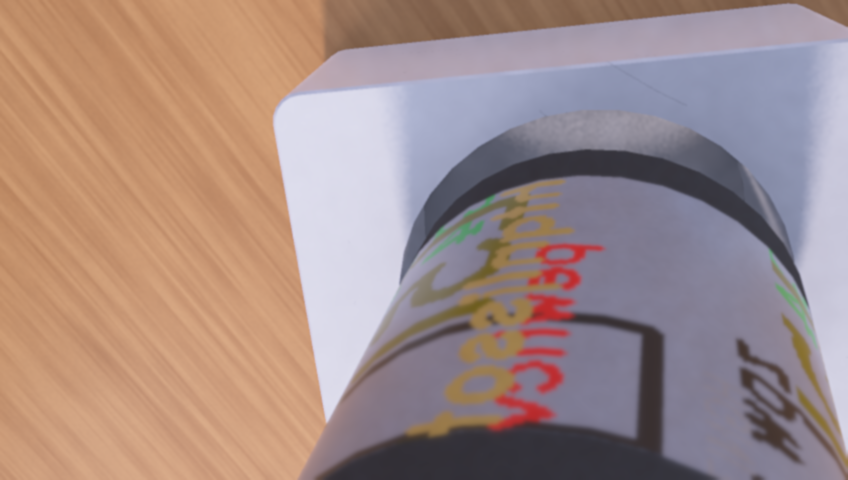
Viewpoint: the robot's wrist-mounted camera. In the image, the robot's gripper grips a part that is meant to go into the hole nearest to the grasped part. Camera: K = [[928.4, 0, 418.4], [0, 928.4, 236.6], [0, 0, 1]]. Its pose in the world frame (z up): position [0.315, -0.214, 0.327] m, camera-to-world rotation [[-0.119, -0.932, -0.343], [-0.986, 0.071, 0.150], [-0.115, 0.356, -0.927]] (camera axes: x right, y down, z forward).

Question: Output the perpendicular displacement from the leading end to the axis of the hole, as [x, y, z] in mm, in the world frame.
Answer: [1.3, 0.5, 0.0]
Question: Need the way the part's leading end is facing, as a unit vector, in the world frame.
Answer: [0.08, -0.14, -0.99]
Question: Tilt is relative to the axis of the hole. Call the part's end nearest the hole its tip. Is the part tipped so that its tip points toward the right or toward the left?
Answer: Its tip points toward the right.
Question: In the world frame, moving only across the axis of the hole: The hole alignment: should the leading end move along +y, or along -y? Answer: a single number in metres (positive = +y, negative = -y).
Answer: 0.000
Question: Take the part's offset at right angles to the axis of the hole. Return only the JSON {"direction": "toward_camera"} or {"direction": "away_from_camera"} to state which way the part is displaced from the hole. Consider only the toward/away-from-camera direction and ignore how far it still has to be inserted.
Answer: {"direction": "away_from_camera"}
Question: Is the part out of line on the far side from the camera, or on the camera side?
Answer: On the far side from the camera, 1 mm.
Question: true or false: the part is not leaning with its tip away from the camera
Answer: true
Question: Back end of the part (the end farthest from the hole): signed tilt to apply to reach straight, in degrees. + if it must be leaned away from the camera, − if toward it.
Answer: -4.2°
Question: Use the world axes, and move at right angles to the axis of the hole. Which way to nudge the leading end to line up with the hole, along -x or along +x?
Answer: +x
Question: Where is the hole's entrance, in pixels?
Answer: (592, 301)
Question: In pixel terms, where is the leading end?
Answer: (598, 326)
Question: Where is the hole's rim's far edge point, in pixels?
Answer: (615, 465)
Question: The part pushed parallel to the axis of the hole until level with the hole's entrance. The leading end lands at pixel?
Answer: (596, 309)
